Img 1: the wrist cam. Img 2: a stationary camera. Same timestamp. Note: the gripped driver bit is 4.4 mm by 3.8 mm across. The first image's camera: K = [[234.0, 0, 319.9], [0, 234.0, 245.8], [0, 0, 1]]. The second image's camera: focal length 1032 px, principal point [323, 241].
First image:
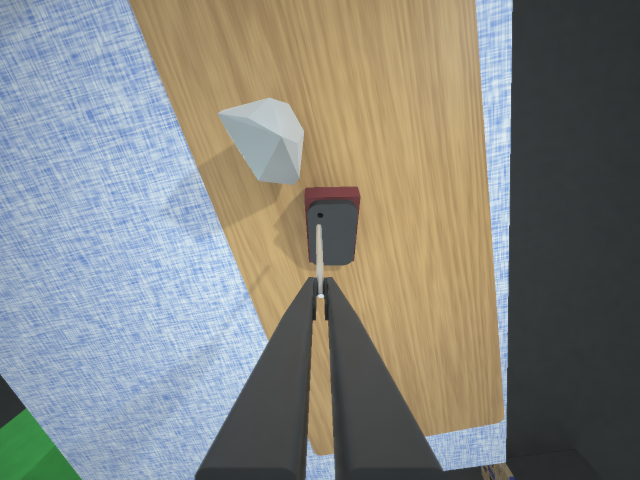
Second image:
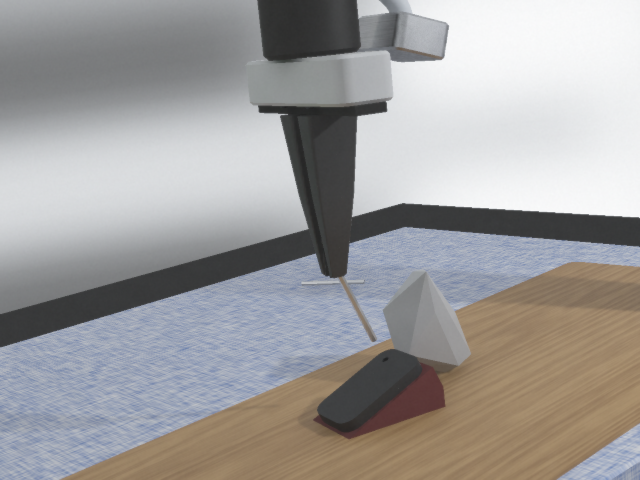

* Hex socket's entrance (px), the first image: [320, 215]
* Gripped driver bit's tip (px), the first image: [318, 226]
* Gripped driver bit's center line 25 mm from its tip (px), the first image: [319, 247]
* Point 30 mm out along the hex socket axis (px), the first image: [320, 238]
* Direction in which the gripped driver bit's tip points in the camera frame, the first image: [-0.02, -0.65, 0.76]
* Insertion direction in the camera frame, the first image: [0.00, -0.65, 0.76]
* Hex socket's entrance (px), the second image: [385, 359]
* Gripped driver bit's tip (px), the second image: [374, 340]
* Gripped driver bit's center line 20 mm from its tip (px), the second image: [361, 316]
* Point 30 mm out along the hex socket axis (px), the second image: [365, 323]
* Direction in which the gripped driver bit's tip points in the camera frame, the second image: [0.44, 0.81, 0.38]
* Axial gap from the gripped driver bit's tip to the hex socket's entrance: 15.3 mm
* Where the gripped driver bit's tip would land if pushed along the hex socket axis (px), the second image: [384, 358]
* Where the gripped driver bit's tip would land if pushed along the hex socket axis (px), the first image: [318, 215]

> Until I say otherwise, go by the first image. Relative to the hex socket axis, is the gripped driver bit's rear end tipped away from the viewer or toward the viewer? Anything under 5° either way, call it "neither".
neither

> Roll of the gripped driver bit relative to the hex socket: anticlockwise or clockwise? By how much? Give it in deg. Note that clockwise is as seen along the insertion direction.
Can't tell exactly from this view: somewhere between 24° clockwise and 19° anticlockwise. A closer look or another angle would help.

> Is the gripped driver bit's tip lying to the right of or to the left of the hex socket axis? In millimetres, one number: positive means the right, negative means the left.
-1.1
